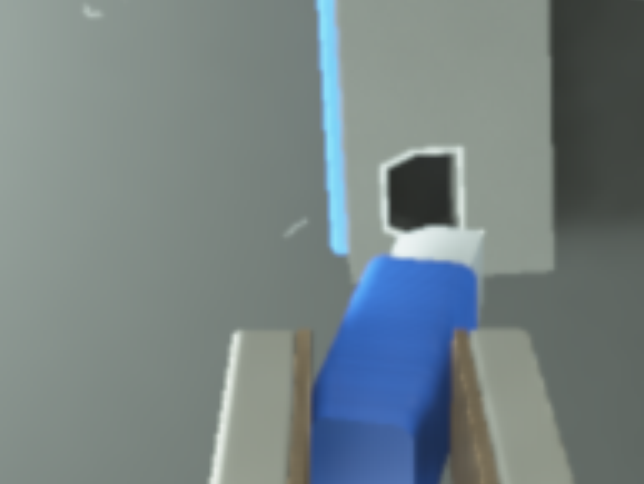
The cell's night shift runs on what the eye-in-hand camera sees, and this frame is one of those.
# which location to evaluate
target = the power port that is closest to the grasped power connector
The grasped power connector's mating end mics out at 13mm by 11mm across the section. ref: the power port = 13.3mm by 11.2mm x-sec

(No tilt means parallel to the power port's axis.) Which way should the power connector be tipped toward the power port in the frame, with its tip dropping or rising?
dropping
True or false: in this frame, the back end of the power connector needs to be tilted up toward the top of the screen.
True
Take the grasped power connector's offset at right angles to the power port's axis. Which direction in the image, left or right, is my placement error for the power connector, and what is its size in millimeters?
Left, 0.9 mm
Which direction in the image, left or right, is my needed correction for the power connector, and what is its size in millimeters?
Right, 0.9 mm
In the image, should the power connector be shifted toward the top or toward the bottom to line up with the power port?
Toward the top
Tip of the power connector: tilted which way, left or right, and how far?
16° to the right
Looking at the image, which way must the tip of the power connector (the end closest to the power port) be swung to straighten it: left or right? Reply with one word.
left
